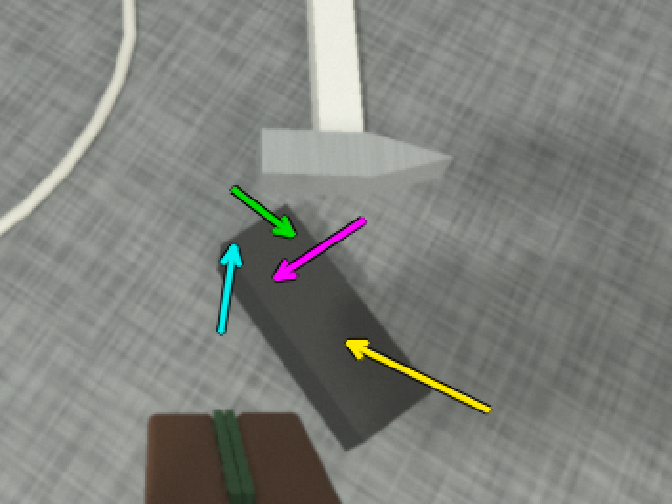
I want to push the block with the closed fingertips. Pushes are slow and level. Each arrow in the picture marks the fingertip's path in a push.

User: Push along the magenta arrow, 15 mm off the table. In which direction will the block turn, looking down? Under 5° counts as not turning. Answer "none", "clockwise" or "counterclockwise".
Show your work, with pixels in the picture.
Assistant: The push goes from (362, 221) to (277, 277).
In the picture, it goes mostly left.
The center of mass is at (315, 325).
The push's line passes above the center of mass.
Pushing left, above the center of mass, turns it counterclockwise.
Answer: counterclockwise
